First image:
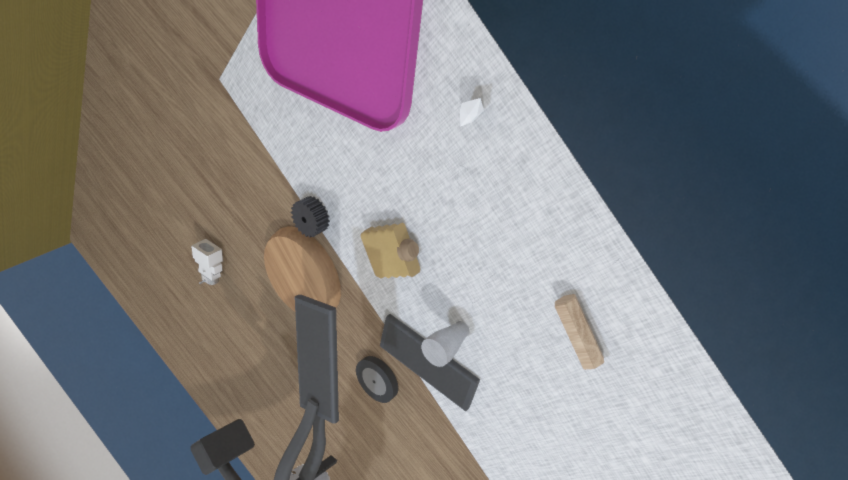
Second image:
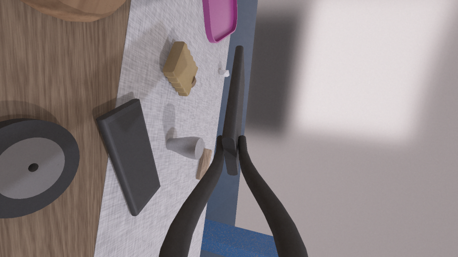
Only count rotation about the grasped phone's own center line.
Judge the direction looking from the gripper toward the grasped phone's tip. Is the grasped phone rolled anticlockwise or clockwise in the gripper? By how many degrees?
anticlockwise, 5 degrees
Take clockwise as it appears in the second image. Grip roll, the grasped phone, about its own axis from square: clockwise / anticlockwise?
anticlockwise
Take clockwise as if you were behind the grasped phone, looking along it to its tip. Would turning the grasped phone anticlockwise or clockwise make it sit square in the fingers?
clockwise
